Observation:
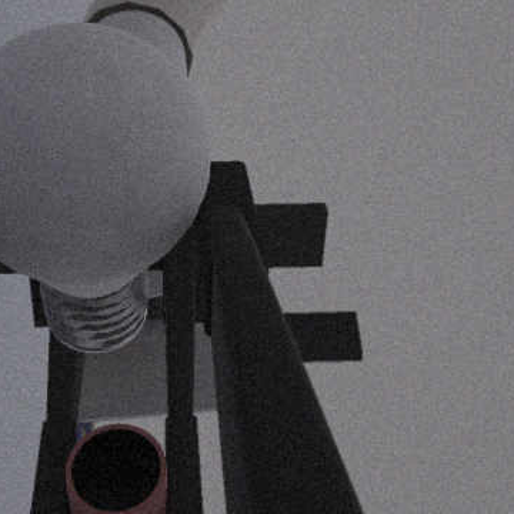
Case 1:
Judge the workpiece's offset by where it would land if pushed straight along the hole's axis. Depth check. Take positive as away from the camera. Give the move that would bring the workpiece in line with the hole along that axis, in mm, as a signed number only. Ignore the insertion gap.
-1.6
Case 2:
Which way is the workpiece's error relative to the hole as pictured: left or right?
Left
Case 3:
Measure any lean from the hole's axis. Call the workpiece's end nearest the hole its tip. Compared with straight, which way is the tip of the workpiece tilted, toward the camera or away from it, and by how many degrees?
Away from the camera, 6°
